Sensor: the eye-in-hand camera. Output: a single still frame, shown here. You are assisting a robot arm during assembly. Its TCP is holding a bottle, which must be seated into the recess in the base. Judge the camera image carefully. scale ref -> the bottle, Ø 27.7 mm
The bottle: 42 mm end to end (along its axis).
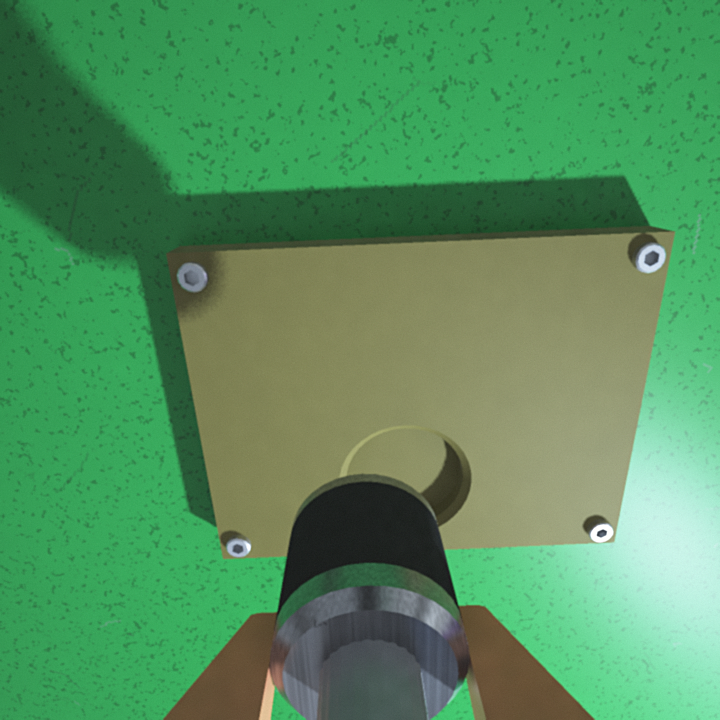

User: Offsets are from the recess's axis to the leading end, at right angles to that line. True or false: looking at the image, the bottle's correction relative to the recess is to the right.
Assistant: True
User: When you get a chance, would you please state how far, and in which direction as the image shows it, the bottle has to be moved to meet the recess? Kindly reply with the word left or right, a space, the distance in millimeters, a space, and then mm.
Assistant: right 10.3 mm
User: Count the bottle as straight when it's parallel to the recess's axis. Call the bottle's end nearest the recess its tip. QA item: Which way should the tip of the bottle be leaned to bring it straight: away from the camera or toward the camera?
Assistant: The tip should be leaned 3° toward the camera.
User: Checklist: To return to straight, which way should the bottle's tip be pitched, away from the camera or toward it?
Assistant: The tip should be pitched 3° toward the camera.
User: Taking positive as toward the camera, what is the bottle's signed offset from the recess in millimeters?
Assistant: +18.5 mm
